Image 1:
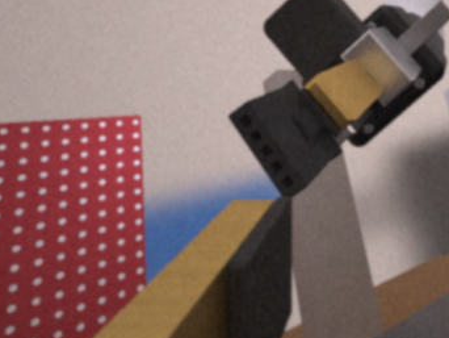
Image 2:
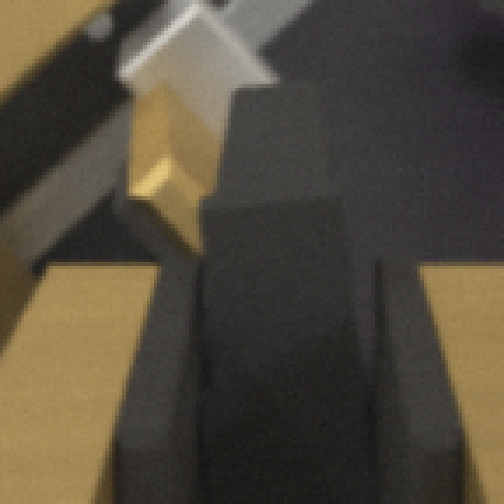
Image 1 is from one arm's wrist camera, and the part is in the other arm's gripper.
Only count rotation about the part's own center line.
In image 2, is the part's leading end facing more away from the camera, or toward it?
Away

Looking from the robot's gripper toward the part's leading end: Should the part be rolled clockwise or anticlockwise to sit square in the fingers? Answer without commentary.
Clockwise

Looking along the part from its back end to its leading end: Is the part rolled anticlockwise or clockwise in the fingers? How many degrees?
6 degrees anticlockwise

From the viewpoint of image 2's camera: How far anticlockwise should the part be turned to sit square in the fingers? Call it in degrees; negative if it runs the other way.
-6
